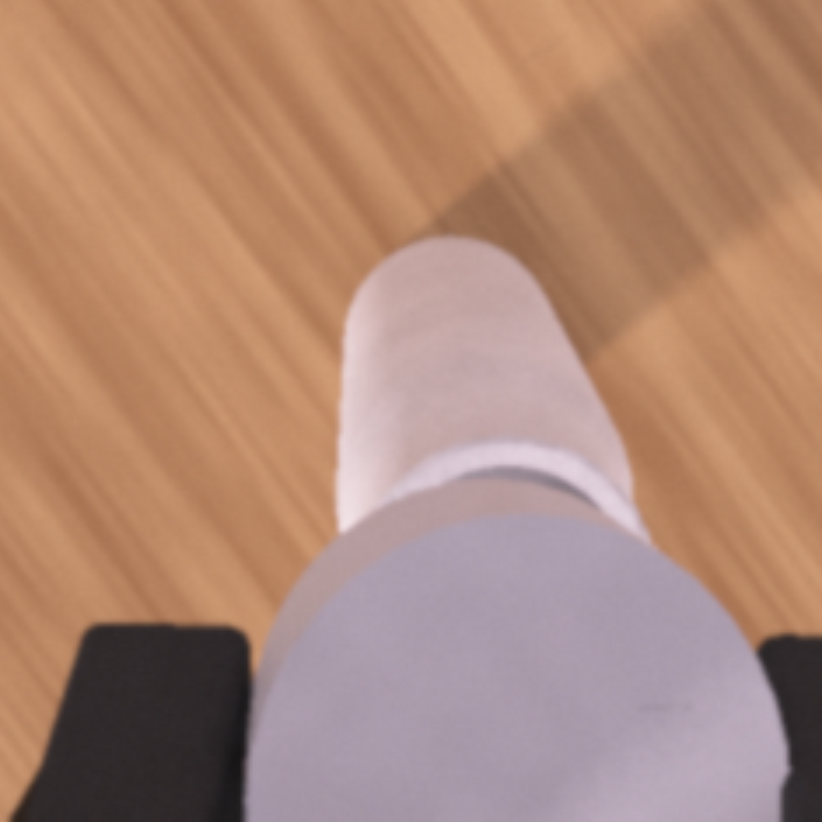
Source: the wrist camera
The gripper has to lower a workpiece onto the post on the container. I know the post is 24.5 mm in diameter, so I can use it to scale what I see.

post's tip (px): [505, 590]
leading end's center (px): [485, 719]
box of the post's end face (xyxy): [359, 444, 650, 735]
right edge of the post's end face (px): [648, 559]
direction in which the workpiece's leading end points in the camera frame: [-0.11, 0.15, 0.98]
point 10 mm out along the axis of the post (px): [515, 636]
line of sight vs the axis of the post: 20 degrees
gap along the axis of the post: 28.9 mm
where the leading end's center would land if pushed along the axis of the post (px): [461, 568]

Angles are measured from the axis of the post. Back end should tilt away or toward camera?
away

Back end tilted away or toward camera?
toward

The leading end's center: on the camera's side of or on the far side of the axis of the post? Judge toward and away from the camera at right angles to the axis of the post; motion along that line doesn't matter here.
camera's side

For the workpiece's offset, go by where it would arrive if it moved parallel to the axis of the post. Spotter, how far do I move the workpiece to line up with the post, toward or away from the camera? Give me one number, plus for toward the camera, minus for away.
-2.5 mm

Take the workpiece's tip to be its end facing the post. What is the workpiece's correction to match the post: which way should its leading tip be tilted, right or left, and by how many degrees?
Right, 5 degrees

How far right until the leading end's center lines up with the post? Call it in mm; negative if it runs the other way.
3.1

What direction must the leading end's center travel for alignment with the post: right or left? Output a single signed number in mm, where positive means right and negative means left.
3.1
